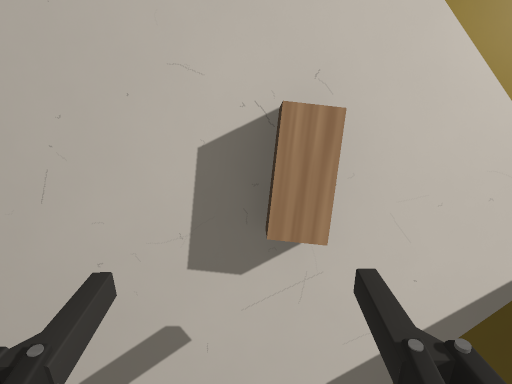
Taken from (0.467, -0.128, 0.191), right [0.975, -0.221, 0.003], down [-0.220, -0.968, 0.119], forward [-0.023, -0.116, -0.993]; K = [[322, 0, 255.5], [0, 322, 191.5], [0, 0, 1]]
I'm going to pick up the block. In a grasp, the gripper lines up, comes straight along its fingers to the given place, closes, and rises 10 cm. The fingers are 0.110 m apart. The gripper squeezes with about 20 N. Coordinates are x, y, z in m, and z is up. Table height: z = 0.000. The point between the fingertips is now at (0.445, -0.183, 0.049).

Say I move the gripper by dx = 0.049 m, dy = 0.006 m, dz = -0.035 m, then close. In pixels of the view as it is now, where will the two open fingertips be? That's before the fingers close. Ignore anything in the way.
(223, 229) and (420, 227)

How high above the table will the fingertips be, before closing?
0.015 m

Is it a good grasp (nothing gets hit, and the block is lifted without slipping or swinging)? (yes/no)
yes

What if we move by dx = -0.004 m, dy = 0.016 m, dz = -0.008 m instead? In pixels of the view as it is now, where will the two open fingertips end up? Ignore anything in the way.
(104, 247) and (334, 244)

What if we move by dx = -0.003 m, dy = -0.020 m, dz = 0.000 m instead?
(120, 326) and (356, 322)

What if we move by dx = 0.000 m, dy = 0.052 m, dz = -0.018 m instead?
(101, 171) and (324, 168)
